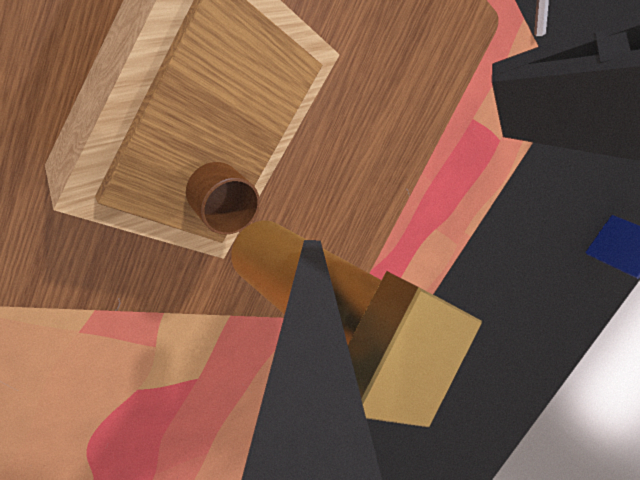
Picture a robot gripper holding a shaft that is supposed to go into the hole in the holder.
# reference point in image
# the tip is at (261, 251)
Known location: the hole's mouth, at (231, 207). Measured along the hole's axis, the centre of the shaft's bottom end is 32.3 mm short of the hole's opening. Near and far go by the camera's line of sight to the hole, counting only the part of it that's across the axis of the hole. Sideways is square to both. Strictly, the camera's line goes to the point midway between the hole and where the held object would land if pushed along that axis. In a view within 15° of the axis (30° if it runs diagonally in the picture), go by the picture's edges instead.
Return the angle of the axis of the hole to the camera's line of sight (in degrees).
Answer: 34

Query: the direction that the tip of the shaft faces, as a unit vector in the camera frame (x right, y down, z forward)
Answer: [-0.56, -0.27, 0.78]

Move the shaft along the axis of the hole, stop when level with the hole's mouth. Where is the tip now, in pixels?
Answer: (225, 212)

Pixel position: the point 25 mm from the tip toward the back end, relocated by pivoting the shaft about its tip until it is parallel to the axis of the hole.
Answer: (297, 290)

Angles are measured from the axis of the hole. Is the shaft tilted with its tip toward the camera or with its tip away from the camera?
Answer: It's tilted 8° with its tip away from the camera.

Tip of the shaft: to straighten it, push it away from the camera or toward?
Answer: Toward
